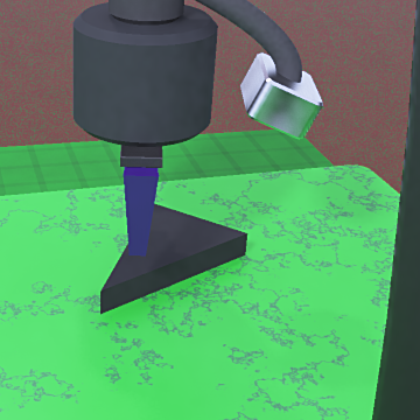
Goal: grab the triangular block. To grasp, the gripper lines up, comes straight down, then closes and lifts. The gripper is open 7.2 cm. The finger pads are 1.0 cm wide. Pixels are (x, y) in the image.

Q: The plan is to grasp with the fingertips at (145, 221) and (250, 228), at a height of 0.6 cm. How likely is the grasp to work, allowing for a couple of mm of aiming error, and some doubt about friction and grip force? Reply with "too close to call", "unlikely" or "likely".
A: too close to call
